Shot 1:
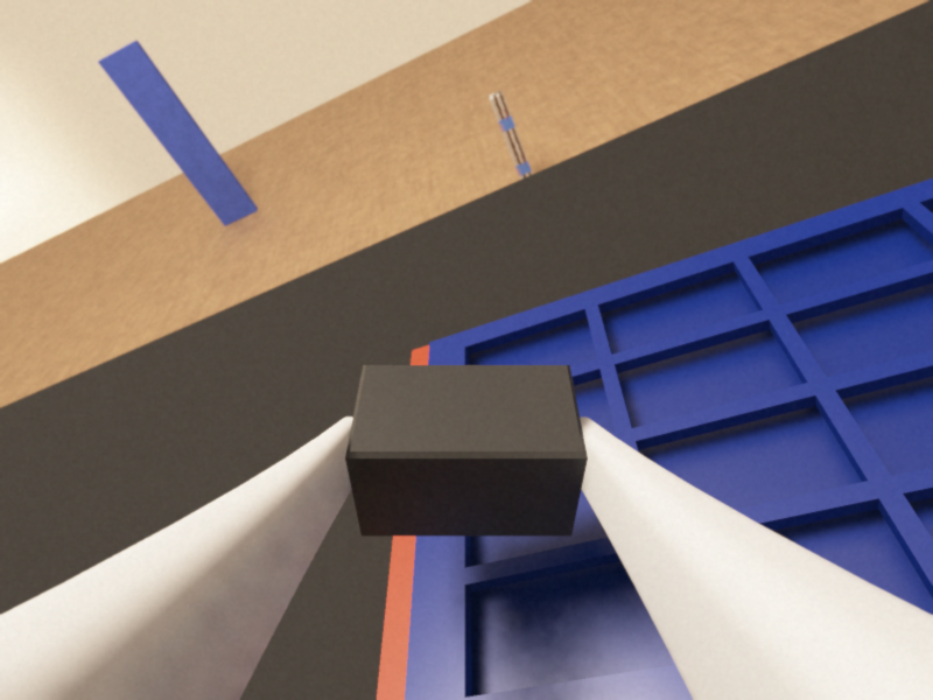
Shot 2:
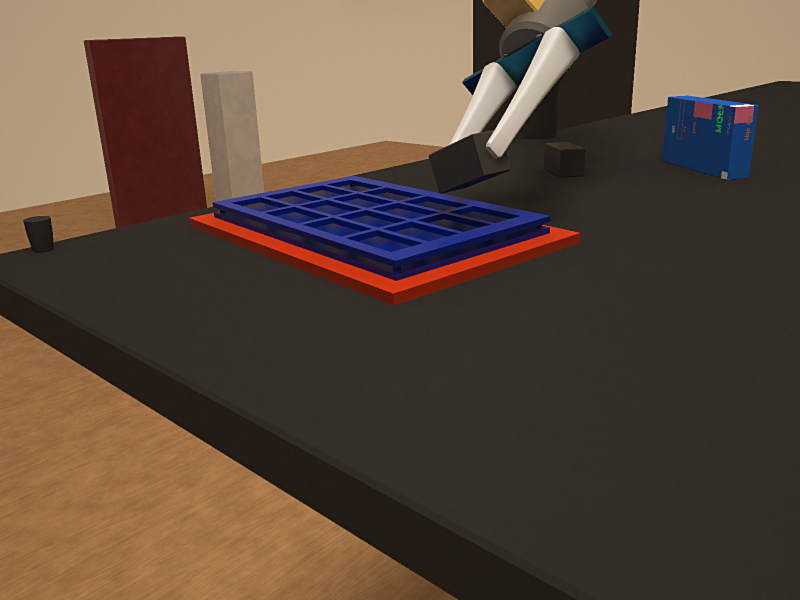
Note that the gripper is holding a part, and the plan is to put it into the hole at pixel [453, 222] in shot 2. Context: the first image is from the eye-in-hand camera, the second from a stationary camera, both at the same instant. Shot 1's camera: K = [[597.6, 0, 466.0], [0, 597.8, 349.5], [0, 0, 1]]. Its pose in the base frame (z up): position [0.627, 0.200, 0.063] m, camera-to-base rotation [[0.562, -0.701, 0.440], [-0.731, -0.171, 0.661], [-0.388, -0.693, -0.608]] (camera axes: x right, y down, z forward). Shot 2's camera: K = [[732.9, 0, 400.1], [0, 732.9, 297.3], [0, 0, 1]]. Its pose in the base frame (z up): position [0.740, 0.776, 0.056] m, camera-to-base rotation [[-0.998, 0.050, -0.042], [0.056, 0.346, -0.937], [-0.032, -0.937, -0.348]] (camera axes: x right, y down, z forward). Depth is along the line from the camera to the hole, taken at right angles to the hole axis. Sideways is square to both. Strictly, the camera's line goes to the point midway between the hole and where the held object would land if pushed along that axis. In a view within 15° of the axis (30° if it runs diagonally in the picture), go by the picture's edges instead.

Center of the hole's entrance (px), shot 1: (543, 505)
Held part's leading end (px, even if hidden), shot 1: (466, 488)
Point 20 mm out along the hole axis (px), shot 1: (518, 462)
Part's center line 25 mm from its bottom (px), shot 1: (466, 416)
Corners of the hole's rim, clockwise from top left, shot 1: (464, 484), (618, 445), (639, 530), (464, 568)
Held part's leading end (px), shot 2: (474, 182)
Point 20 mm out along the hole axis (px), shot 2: (452, 193)
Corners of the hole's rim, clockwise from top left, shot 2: (416, 220), (443, 213), (490, 224), (463, 232)
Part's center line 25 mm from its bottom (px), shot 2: (464, 146)
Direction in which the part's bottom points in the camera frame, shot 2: [0.29, 0.96, 0.05]
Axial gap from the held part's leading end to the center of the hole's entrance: 28 mm
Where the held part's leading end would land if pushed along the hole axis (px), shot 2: (474, 222)
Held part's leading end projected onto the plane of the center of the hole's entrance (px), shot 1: (507, 546)
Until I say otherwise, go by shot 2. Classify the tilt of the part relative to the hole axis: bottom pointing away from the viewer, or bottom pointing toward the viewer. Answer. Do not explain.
Toward
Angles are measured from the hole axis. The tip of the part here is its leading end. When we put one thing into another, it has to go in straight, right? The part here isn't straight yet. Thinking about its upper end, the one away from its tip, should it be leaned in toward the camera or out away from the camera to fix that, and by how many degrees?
In toward the camera, 16.3 degrees.
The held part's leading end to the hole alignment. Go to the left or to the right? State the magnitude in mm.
Left, 15 mm
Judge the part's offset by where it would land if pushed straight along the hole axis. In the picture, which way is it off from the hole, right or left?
right
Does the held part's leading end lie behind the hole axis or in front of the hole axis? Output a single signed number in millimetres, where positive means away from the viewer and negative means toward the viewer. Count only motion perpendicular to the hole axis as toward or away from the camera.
-1
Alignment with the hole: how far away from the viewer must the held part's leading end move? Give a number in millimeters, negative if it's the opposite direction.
1
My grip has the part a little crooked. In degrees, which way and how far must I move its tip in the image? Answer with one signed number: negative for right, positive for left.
16.2°
